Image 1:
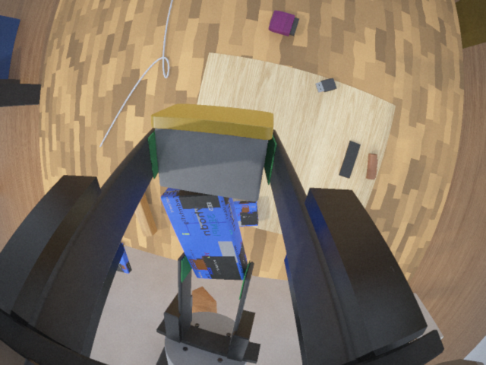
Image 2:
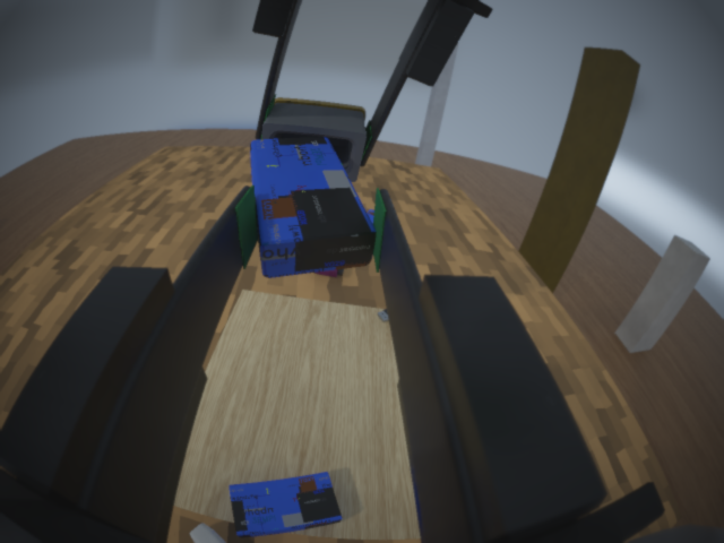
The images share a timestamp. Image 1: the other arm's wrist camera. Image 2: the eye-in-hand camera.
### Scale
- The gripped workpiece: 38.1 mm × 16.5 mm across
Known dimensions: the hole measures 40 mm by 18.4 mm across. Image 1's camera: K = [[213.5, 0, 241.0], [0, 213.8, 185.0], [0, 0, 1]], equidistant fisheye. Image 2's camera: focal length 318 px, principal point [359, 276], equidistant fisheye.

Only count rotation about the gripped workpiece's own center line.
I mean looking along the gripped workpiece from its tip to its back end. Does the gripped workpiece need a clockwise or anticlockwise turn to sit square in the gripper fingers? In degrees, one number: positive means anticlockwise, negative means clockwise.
-5.0

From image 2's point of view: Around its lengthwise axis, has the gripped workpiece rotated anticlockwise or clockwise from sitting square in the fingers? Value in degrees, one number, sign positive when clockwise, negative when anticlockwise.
5.0

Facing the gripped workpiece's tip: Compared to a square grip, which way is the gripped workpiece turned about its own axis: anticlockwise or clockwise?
Anticlockwise
